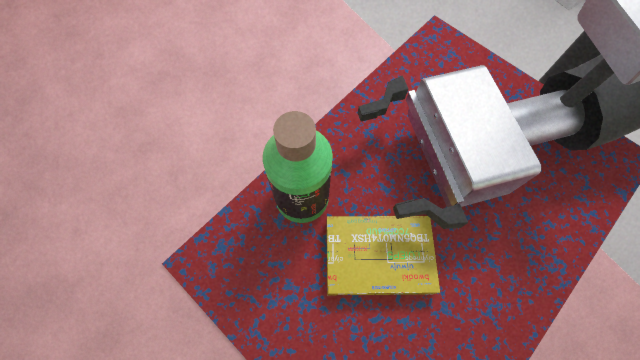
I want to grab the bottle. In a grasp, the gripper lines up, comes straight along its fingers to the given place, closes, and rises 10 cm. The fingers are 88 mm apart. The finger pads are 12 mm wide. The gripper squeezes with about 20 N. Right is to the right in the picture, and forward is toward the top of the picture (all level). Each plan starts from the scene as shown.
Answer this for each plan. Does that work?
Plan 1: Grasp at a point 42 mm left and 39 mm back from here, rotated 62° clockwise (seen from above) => No.
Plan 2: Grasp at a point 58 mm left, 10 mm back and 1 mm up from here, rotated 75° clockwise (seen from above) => Yes.
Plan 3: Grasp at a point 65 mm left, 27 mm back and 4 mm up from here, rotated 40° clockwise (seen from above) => Yes.
